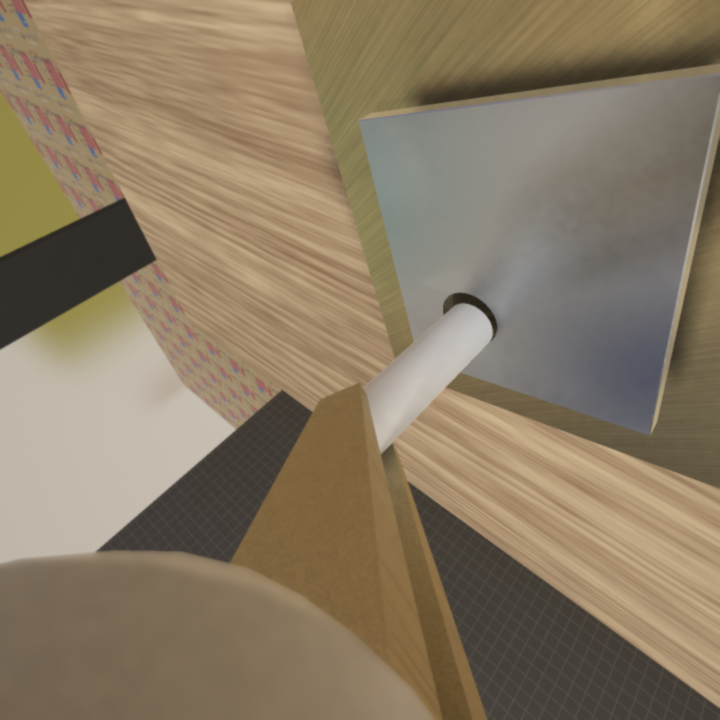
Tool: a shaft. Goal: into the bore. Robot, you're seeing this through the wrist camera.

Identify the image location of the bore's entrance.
(469, 319)
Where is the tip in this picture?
(472, 322)
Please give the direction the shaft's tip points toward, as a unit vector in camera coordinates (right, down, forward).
[0.67, -0.57, 0.48]
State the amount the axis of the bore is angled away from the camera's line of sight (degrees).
49
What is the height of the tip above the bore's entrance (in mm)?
0.5
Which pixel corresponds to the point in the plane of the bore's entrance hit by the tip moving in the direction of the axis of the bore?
(473, 321)
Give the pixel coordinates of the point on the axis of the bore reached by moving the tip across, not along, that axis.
(468, 319)
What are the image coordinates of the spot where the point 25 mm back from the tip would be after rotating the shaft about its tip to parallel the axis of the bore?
(437, 359)
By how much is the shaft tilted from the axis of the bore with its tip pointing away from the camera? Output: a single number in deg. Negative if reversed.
+2
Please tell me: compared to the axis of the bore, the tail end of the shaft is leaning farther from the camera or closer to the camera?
closer
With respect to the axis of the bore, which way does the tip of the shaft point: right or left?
right
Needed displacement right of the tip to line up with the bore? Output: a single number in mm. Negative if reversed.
-2.1
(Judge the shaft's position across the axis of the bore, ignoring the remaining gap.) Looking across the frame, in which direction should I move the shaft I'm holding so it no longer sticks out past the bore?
To the left.
